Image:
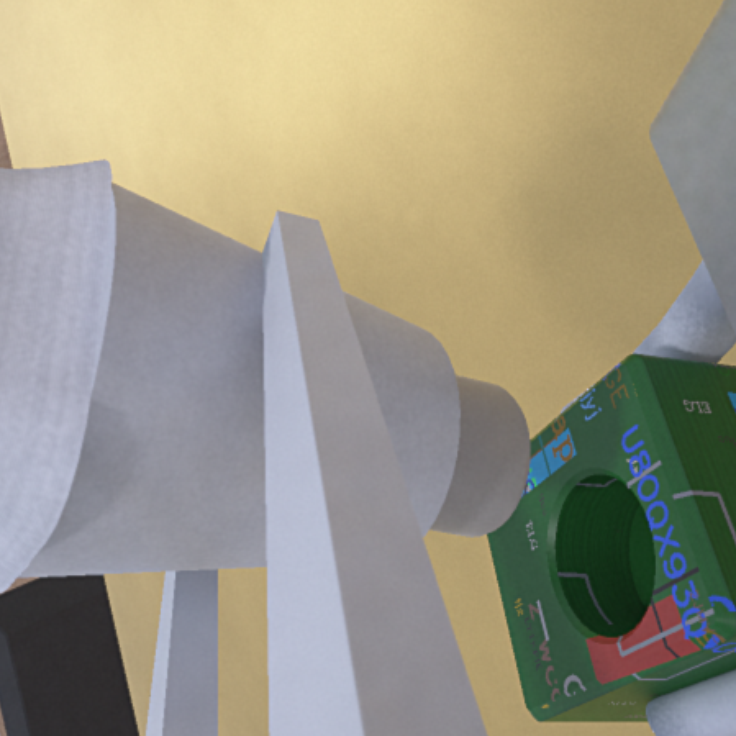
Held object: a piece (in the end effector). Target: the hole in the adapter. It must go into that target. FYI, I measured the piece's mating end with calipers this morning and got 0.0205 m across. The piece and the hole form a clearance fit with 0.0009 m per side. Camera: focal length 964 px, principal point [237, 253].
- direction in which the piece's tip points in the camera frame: [0.91, 0.24, 0.33]
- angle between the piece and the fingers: 82 degrees
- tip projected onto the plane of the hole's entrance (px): [619, 471]
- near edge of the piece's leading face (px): [530, 460]
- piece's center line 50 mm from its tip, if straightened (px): [115, 429]
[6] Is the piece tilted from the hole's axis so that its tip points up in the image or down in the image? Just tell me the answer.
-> down
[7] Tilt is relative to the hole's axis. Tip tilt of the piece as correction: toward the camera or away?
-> As correction, the tip should be tilted 5° toward the camera.
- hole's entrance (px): [596, 553]
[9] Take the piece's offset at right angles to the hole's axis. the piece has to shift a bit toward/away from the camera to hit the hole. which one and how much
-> away, 5.3 mm
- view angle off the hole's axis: 53 degrees
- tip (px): [482, 459]
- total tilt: 8 degrees
